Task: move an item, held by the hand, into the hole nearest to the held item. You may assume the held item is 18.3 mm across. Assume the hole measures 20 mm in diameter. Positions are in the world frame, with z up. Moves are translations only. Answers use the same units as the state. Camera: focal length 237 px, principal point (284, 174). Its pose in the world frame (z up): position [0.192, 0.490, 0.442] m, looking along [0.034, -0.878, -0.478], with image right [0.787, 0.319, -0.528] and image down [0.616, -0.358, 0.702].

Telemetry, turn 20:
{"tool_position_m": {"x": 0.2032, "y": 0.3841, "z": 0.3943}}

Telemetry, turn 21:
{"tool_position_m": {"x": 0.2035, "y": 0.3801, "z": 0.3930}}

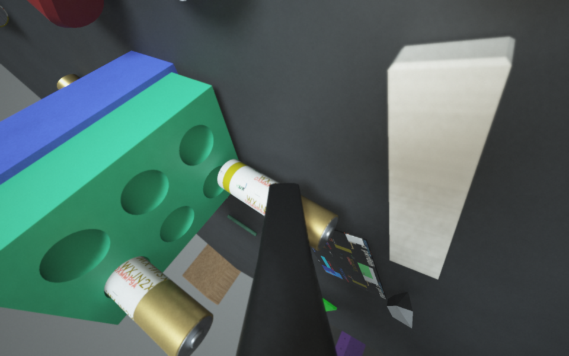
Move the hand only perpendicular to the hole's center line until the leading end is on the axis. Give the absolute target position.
{"x": 0.2034, "y": 0.3803, "z": 0.4014}
